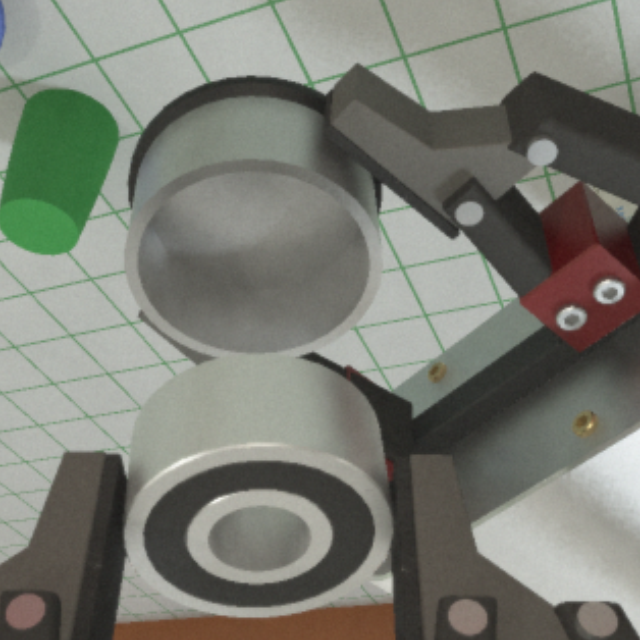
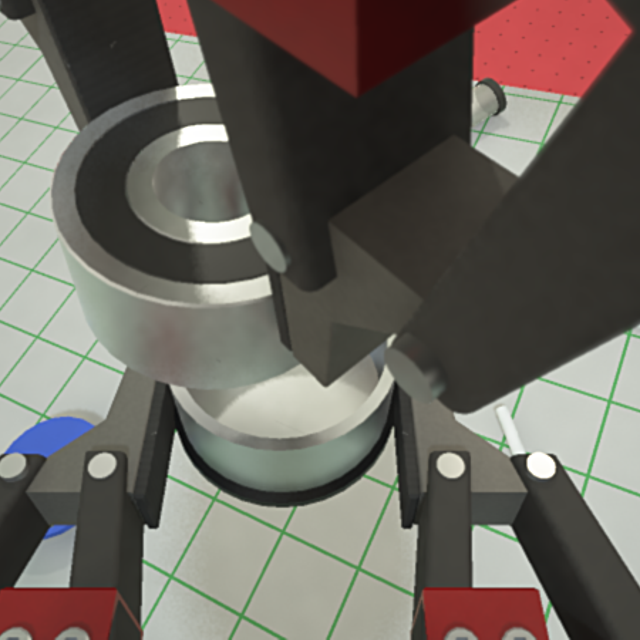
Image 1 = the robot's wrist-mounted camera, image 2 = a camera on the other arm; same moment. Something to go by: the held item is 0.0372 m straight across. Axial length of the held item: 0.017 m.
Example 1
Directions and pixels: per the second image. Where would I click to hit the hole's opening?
[282, 339]
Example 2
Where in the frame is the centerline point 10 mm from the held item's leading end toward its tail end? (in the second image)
[215, 221]
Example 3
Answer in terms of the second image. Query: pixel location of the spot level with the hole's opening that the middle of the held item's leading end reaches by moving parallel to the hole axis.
[235, 374]
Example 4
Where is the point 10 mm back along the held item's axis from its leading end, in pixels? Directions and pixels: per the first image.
[258, 498]
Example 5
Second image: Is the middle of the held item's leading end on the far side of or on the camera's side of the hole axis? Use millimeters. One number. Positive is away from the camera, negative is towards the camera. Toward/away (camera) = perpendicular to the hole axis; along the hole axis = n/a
-6.0
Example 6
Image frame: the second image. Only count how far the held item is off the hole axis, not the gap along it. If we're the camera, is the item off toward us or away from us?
toward us
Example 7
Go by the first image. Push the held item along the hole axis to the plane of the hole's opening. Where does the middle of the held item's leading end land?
[258, 318]
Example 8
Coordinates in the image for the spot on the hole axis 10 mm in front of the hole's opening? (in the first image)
[253, 310]
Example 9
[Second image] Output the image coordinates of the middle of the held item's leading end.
[218, 270]
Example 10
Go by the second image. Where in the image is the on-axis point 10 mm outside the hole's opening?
[280, 307]
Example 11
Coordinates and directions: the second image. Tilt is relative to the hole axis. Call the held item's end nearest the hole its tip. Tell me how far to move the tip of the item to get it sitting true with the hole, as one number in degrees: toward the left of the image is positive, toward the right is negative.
-4°
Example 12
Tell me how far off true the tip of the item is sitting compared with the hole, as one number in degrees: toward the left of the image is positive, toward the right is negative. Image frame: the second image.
4°
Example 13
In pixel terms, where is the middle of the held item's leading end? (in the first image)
[256, 447]
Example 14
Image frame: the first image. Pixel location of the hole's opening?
[254, 270]
